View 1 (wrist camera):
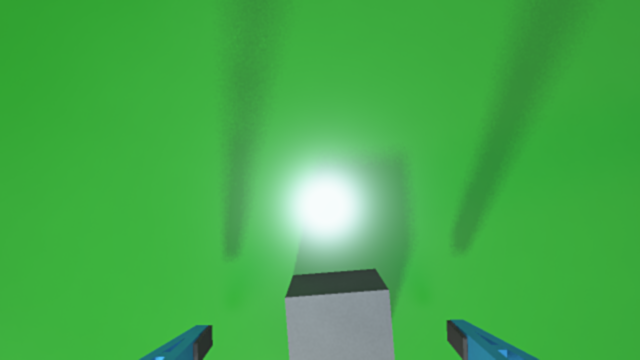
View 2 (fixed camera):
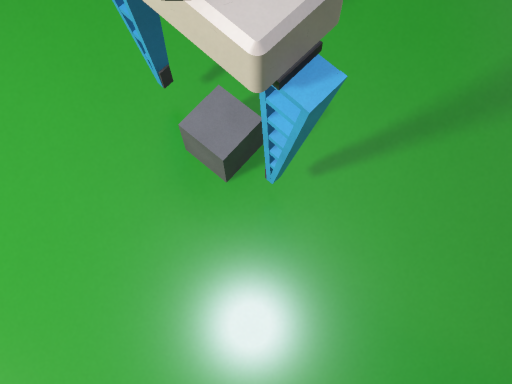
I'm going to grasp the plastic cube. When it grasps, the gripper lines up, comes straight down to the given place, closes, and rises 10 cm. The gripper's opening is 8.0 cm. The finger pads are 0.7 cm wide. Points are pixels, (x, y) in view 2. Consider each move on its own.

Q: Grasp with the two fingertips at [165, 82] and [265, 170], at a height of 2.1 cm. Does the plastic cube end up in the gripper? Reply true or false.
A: true

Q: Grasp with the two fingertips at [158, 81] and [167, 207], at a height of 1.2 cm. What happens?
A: The fingers miss it, and close on air.

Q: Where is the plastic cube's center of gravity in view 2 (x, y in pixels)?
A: [222, 134]
